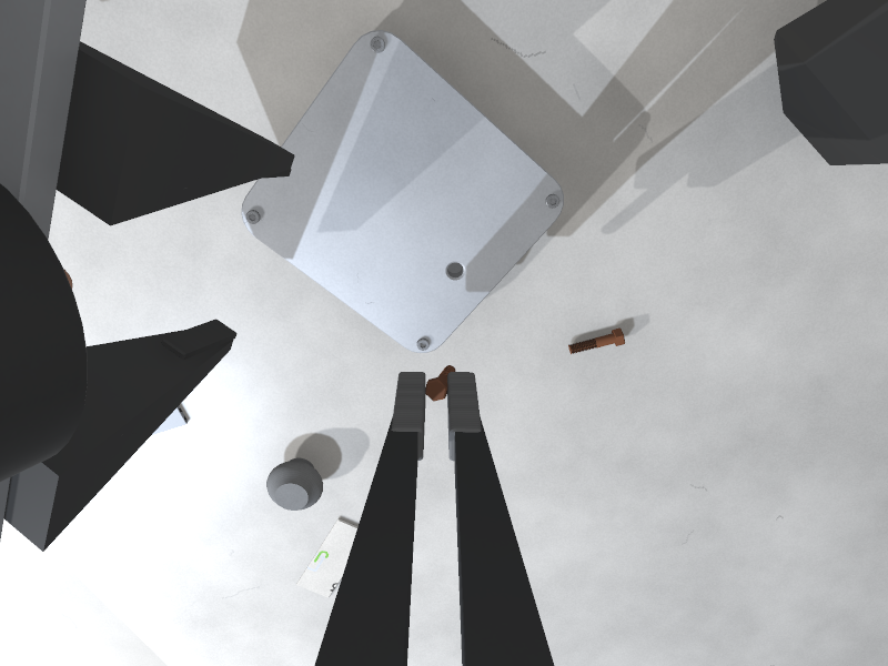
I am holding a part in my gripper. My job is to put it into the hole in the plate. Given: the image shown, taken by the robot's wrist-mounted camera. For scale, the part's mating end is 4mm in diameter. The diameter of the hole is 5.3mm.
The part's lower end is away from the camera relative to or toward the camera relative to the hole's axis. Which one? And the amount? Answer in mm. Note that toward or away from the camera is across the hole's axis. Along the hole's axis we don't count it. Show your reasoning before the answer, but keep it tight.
Tip at (450, 370), hole at (455, 270)
Gap along the axis ≈ 16.7 mm
Pushed straight in, it lands at (448, 349)
Its miss has a component of 76.9 px away from the camera
Scale that way ≈ 2.72 px/mm
Offset = 76.9 / 2.72 = 28.3 mm
=> 28.3 mm away
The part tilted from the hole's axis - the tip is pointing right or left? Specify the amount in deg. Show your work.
Tip at (450, 370)
20 mm back along its center line: (435, 390)
If it were straight, that would be at (452, 401)
The difference has a component of 15.8 px left
At about 3.39 px/mm, that's 15.8 / 3.39 = 4.7 mm
Its rear end leans asin(4.7 / 20) = 14° that way, so its tip points right
=> 14° right
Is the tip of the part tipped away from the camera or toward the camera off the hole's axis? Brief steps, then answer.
Tip at (450, 370)
20 mm back along its center line: (435, 390)
If it were straight, that would be at (452, 401)
The difference has a component of 11.3 px toward the camera
At about 2.97 px/mm, that's 11.3 / 2.97 = 3.8 mm
Its rear end leans asin(3.8 / 20) = 11° that way, so its tip points away from the camera
=> away
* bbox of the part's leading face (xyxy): [444, 364, 456, 376]
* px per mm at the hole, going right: 3.0
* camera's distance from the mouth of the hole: 20.2 cm
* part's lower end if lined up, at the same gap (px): (458, 287)
